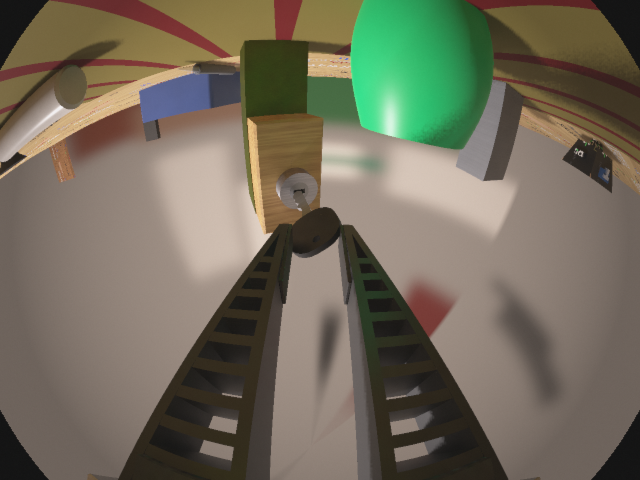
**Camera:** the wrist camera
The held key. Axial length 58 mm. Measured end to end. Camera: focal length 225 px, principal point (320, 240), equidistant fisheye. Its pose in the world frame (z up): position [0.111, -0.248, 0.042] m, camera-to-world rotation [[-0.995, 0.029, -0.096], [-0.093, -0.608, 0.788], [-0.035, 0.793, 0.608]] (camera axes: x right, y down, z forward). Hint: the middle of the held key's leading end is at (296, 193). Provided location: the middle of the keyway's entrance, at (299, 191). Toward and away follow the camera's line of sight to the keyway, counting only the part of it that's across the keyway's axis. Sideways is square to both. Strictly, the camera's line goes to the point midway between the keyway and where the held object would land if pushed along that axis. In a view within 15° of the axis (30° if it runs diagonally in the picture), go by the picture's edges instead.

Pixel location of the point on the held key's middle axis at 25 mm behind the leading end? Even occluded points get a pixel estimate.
(305, 211)
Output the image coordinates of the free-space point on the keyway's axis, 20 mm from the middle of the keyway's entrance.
(310, 205)
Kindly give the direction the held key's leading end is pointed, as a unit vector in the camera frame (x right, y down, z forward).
[-0.27, -0.59, 0.76]
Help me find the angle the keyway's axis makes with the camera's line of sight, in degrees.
31
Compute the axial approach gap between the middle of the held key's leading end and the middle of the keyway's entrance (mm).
0.3
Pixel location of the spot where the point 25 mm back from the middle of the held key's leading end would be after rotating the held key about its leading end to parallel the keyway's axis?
(310, 211)
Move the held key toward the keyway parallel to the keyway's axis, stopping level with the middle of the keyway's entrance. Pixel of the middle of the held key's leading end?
(296, 193)
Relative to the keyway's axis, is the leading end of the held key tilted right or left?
right
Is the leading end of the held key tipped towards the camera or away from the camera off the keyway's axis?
away
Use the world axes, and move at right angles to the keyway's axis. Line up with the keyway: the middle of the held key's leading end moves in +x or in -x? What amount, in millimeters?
1.8 mm -x
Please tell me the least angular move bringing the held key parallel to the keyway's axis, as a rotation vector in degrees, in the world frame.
[0, 0, -7]
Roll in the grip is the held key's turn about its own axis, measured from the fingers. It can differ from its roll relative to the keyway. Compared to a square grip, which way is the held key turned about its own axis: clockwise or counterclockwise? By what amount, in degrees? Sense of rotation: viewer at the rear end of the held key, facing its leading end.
30° counterclockwise
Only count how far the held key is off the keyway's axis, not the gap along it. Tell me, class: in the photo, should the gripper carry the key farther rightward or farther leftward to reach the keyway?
It should carry it farther rightward.
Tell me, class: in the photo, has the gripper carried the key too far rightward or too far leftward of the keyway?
It has carried it too far leftward.
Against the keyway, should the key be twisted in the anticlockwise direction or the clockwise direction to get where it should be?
clockwise
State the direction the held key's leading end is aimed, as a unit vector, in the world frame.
[0.18, 0.98, 0.00]
